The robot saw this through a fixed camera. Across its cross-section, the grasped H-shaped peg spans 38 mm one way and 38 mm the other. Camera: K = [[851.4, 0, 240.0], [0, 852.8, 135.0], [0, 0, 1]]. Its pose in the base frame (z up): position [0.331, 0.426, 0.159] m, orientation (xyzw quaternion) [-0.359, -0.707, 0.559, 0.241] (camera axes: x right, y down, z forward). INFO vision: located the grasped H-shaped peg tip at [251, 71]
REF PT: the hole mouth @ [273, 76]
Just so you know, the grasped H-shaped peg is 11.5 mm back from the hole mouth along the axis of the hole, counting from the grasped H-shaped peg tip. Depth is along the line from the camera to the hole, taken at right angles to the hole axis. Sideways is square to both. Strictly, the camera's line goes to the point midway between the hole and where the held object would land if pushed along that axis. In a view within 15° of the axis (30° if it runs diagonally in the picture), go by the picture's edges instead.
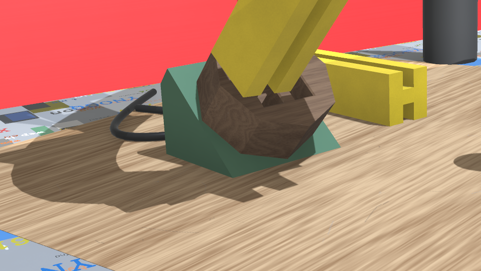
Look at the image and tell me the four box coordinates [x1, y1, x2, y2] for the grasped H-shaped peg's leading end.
[214, 48, 286, 97]
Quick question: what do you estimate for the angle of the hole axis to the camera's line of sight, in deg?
49
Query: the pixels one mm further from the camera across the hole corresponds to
1.1
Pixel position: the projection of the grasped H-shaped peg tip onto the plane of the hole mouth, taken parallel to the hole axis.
[244, 84]
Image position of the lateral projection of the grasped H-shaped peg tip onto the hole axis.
[280, 64]
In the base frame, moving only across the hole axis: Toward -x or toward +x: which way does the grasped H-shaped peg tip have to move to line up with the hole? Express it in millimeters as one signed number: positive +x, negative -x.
-23
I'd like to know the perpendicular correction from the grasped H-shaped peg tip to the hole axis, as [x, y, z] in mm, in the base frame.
[-23.4, 5.2, 0.8]
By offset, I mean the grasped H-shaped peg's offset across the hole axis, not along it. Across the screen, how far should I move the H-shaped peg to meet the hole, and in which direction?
13 mm to the right
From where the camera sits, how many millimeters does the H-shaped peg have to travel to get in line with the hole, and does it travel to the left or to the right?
13 mm, to the right
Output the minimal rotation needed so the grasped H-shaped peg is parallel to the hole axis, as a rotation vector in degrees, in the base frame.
[-3, 6, -4]
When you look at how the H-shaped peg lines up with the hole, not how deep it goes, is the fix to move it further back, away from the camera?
Yes
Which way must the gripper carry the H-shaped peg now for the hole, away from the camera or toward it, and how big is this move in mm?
Away from the camera, 20 mm.
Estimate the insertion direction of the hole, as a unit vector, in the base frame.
[-0.17, -0.65, -0.74]
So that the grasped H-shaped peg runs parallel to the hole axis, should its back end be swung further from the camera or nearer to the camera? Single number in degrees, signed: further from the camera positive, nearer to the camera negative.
-8
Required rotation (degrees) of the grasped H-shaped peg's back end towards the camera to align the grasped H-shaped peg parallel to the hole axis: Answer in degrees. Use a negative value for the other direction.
8
